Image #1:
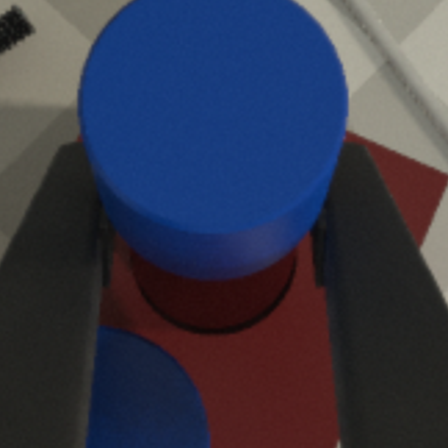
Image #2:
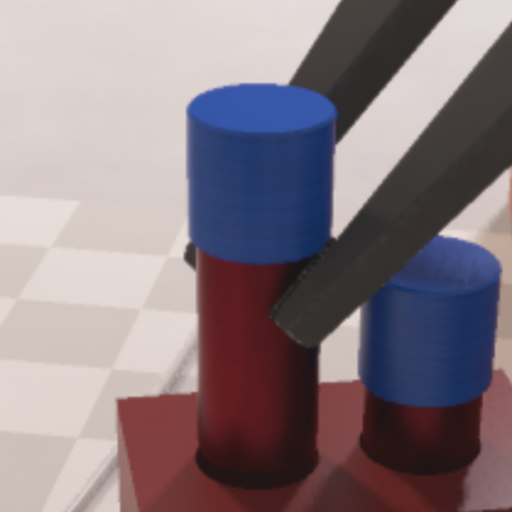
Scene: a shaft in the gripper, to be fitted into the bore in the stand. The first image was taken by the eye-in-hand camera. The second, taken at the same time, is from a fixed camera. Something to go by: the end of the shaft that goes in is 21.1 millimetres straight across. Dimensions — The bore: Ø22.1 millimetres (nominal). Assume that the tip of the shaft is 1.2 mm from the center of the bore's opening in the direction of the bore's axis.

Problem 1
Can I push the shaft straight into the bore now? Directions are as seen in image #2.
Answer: Yes. It's lined up and straight, so guide it straight in.
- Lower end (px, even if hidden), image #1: (212, 249)
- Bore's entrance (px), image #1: (214, 251)
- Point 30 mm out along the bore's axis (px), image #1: (214, 196)
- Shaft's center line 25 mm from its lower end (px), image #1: (212, 204)
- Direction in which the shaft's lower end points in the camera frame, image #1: [0.00, 0.27, 0.96]
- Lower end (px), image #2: (257, 451)
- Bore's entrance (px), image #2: (257, 456)
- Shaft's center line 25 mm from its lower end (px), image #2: (259, 324)
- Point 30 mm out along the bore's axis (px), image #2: (258, 304)
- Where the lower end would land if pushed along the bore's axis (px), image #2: (257, 456)
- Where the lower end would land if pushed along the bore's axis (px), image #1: (212, 251)
